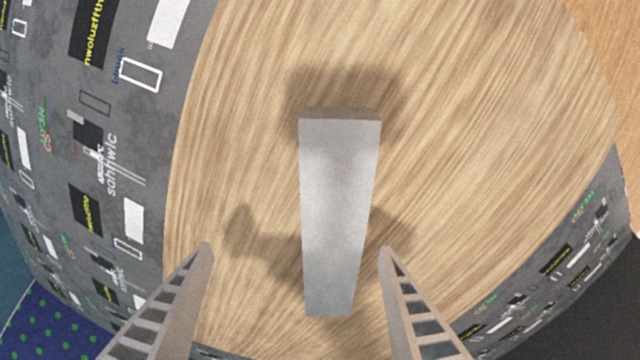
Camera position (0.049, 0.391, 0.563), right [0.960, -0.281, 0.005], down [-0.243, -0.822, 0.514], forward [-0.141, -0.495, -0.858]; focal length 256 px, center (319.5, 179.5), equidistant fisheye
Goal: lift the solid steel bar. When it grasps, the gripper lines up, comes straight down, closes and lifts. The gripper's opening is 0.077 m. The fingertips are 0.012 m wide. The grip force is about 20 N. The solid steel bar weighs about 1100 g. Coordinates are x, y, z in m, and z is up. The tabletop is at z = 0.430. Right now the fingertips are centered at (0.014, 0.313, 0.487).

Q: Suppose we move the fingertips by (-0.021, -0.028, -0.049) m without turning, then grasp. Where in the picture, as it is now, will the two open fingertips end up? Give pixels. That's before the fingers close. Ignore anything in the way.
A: (229, 232) and (340, 235)

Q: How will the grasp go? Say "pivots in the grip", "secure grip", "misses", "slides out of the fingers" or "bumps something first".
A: bumps something first

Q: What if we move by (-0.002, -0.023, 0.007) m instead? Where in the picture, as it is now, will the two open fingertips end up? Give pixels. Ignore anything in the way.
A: (229, 291) and (383, 294)

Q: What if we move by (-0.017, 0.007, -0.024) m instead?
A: (195, 215) and (336, 219)

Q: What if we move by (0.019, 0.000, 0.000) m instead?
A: (247, 245) and (419, 244)

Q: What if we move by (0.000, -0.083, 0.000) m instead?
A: (280, 330) and (392, 328)
